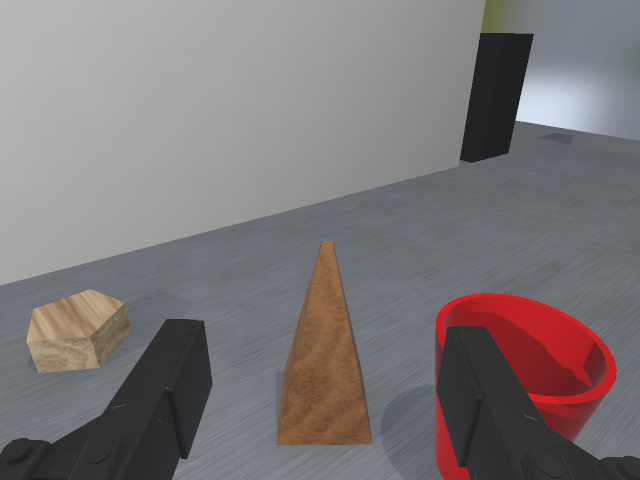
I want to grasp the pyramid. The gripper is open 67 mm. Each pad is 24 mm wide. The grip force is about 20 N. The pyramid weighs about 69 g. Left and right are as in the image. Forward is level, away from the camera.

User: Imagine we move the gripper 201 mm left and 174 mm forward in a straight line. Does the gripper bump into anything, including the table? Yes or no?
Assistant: No
